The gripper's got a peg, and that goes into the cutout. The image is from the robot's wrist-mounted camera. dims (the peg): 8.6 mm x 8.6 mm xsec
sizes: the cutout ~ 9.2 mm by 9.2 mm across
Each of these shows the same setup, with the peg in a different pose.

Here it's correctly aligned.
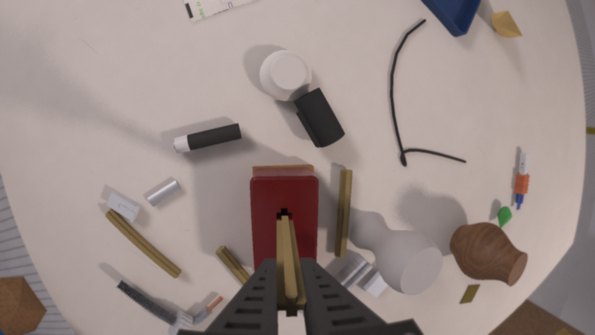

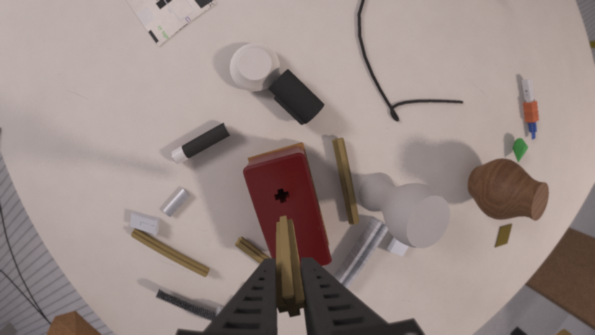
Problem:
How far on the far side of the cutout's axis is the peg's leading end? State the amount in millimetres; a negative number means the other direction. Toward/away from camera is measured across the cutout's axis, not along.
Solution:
7

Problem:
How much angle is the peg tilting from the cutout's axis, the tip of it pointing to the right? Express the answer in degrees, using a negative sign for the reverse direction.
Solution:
-3

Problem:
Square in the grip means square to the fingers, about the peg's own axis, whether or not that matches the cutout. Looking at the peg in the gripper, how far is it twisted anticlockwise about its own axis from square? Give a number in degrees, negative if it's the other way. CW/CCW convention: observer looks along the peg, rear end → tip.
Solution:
14

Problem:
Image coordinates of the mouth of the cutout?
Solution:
x=281, y=195

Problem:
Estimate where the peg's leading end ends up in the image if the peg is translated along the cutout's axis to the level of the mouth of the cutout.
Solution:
x=286, y=207

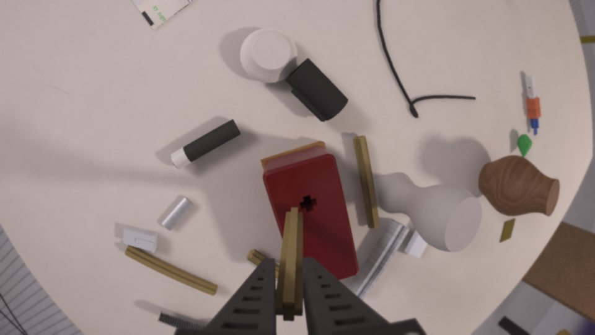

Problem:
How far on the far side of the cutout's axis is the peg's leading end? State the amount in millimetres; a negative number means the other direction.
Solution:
3

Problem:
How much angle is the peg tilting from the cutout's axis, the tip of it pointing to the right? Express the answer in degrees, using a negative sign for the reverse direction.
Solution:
6

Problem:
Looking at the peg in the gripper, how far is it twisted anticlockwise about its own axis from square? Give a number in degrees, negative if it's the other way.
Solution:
0

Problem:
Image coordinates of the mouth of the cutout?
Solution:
x=308, y=203

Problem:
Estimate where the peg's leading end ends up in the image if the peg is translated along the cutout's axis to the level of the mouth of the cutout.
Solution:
x=294, y=213

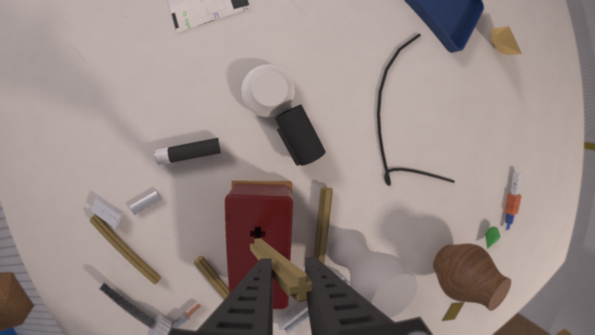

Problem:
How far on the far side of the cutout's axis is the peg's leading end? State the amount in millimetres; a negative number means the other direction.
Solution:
1

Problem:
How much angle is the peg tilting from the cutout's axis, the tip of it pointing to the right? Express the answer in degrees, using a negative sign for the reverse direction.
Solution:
-12

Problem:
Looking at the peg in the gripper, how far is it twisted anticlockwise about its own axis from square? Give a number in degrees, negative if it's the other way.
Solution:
2

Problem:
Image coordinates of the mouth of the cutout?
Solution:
x=257, y=233

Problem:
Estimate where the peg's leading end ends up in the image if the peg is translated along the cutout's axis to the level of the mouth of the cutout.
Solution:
x=259, y=236

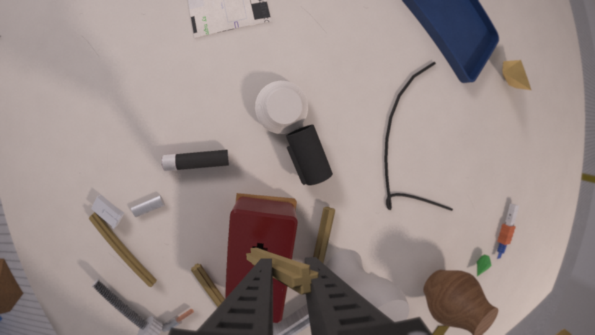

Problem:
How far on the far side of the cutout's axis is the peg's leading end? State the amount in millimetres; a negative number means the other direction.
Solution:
-3

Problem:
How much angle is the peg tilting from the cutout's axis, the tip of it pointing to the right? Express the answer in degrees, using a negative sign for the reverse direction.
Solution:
-14

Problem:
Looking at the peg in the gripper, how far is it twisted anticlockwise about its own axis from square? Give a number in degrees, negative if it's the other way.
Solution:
3

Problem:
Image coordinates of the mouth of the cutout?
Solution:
x=259, y=250

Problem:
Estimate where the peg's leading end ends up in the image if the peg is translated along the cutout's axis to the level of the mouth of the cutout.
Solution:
x=255, y=245

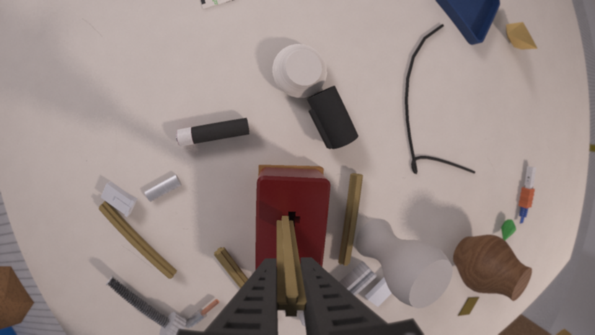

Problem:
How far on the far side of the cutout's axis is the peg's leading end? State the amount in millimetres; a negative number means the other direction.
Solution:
1

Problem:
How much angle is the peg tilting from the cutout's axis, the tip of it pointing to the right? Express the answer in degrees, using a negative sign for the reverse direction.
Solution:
0

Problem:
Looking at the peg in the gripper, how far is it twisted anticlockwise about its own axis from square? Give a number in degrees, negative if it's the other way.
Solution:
-3

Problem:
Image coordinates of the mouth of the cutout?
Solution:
x=291, y=219

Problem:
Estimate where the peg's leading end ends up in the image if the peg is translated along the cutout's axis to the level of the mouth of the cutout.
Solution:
x=284, y=222

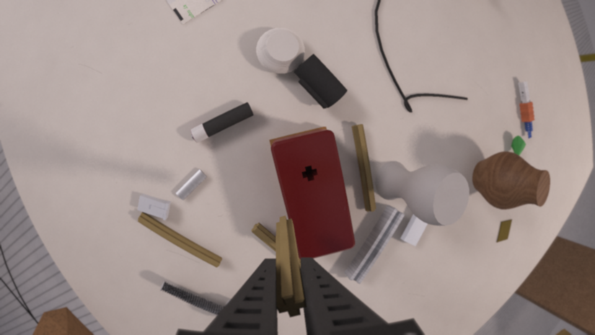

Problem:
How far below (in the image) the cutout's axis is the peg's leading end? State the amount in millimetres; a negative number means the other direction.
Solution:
23

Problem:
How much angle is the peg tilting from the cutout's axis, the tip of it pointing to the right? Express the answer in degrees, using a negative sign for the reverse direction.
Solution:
-1

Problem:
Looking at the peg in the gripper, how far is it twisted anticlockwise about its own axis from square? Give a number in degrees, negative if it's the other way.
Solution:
16

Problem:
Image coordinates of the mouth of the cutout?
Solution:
x=309, y=173

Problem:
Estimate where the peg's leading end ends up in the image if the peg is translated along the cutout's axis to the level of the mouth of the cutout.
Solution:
x=284, y=209
